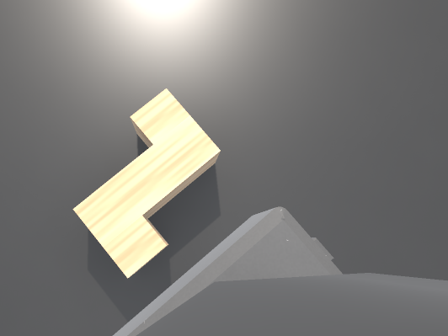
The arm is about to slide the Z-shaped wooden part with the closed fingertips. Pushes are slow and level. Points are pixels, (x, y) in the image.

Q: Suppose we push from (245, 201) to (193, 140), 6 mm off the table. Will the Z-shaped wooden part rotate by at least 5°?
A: Yes.
